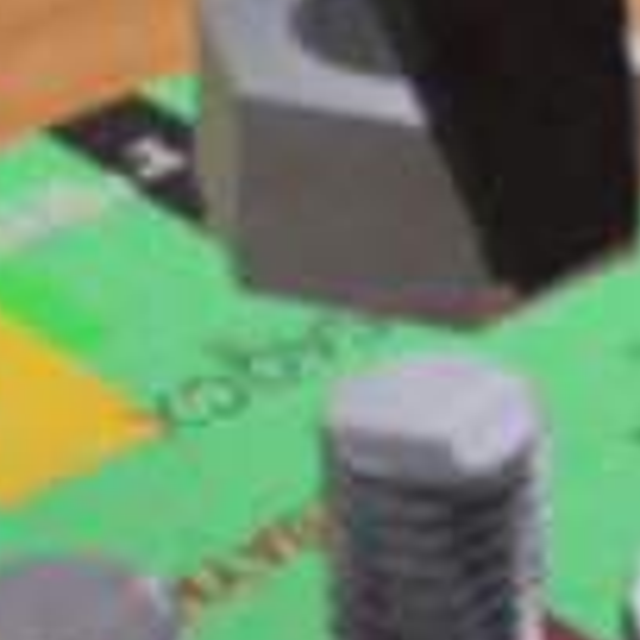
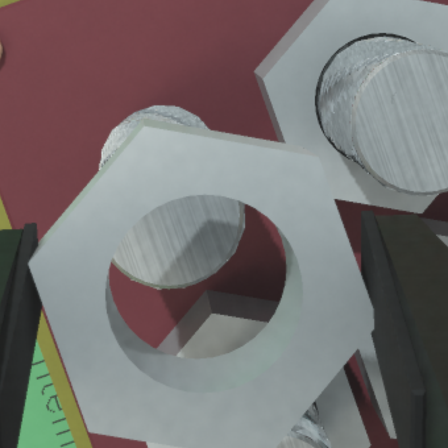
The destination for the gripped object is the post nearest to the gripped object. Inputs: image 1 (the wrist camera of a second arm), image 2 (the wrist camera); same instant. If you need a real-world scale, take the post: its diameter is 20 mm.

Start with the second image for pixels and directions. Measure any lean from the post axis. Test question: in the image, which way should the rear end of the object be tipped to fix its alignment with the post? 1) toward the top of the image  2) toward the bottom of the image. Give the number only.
2

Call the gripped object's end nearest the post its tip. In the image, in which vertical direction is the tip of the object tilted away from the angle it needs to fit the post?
Down

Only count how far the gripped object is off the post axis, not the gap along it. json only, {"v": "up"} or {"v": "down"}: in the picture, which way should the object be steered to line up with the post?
{"v": "up"}

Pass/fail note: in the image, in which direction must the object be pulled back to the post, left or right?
Left

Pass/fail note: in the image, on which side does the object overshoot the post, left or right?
Right
